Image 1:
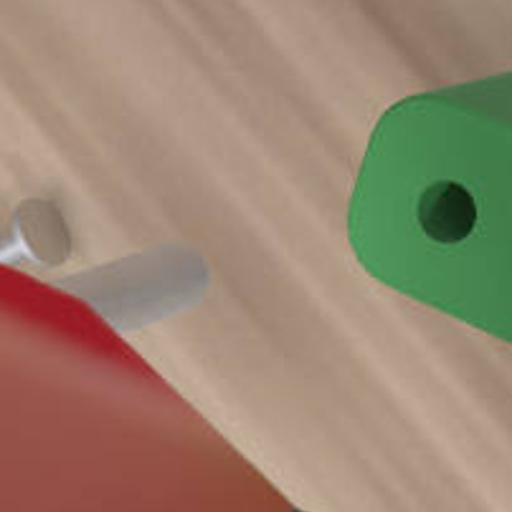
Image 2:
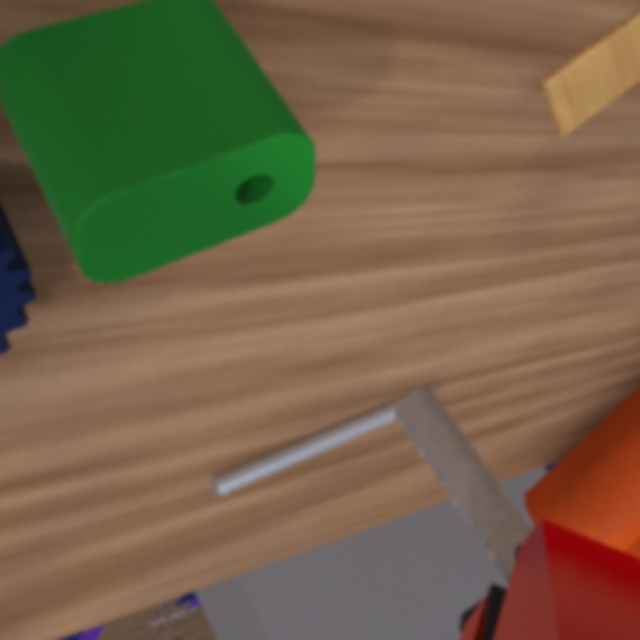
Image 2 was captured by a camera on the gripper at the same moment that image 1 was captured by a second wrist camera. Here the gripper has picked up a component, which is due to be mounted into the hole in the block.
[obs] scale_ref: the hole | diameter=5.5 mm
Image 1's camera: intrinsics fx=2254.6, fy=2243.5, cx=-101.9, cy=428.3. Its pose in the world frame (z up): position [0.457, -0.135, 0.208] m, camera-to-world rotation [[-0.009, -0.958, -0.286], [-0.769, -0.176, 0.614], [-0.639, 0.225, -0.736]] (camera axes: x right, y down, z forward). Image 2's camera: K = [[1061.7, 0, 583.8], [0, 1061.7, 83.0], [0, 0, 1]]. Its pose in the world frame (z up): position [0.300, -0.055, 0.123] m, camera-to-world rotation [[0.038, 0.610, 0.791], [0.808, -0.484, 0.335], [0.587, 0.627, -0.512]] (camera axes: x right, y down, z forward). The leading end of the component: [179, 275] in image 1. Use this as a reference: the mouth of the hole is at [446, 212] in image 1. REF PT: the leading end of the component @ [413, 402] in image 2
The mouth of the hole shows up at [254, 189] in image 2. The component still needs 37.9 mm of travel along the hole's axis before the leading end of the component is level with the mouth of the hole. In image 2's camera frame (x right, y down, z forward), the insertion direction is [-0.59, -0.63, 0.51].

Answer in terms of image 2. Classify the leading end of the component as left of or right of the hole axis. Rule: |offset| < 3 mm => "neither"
neither

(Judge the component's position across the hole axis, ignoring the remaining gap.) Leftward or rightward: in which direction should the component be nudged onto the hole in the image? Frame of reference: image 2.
Leftward
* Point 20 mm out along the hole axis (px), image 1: [329, 251]
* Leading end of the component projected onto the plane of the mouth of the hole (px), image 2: [272, 183]

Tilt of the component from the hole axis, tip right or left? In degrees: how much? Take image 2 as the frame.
Left, 2 degrees

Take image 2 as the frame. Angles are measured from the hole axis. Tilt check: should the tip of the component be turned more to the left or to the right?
right
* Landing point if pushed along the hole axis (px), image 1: [421, 198]

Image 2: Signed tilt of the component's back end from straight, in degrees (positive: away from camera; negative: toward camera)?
-2°

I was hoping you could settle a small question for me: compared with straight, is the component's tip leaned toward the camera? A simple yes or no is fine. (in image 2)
No
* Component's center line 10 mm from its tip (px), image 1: [98, 304]
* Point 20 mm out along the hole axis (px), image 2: [323, 298]
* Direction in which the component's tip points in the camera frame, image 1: [0.66, -0.25, 0.71]
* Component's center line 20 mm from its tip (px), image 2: [511, 542]

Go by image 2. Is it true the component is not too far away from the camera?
No

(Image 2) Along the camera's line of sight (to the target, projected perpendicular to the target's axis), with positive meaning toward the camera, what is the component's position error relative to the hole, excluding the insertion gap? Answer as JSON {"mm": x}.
{"mm": -1.0}
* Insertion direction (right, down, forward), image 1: [0.64, -0.23, 0.74]
